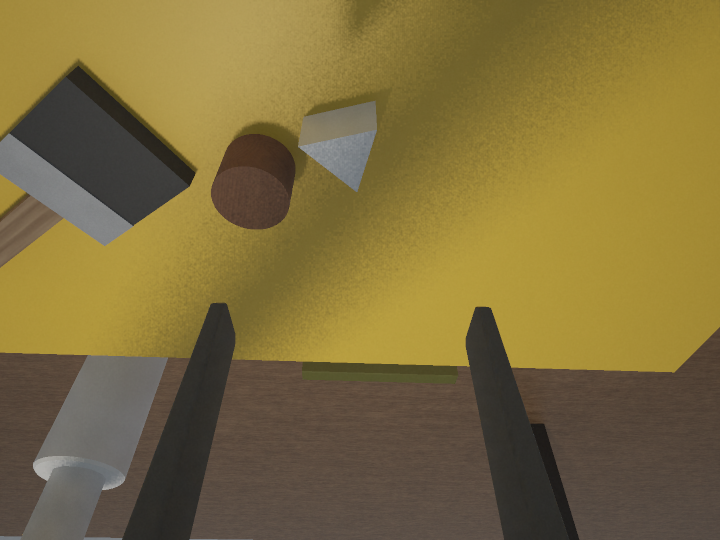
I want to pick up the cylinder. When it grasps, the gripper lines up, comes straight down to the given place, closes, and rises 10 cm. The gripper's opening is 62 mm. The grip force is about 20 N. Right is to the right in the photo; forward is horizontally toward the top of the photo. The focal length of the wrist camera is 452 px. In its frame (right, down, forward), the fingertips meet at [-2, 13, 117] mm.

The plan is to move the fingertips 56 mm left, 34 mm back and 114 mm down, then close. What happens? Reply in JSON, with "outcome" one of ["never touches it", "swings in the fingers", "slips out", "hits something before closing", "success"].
{"outcome": "success"}
